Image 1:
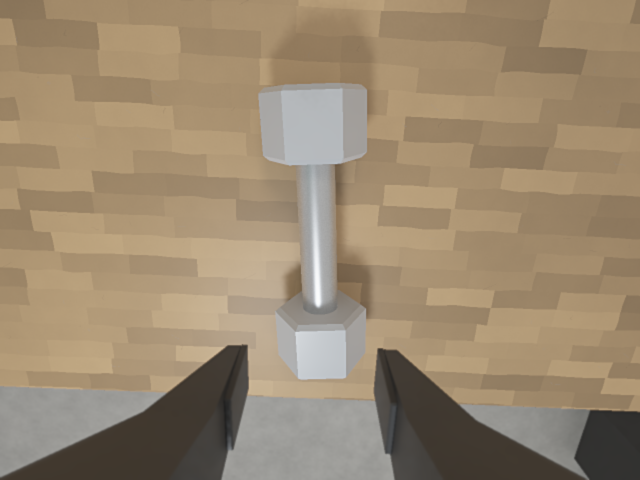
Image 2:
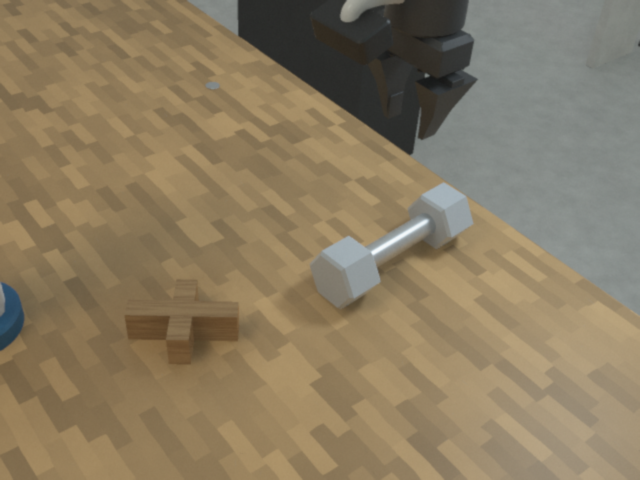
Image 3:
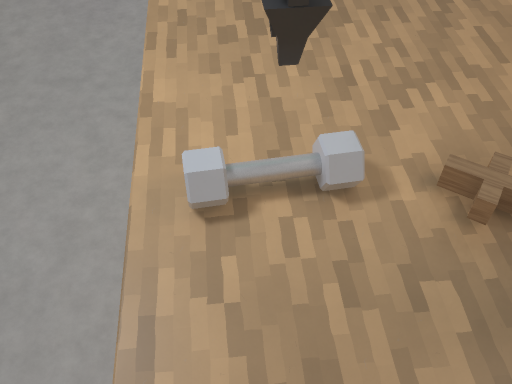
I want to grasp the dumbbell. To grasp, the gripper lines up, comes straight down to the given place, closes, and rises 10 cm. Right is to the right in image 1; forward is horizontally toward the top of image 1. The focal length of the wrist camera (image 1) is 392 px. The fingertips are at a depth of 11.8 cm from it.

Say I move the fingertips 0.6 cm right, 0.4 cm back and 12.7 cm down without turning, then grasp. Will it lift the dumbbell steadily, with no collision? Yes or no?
No
